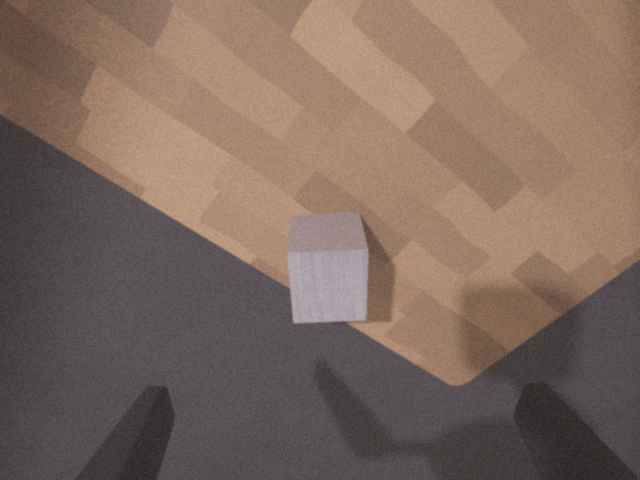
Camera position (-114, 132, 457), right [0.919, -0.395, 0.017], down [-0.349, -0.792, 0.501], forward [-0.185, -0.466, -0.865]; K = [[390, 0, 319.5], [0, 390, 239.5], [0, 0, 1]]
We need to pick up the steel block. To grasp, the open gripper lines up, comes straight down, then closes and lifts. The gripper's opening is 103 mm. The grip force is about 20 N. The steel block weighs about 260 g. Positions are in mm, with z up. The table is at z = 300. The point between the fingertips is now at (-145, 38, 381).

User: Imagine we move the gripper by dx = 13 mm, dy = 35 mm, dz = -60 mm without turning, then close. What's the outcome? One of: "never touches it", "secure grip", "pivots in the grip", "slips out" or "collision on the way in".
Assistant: never touches it
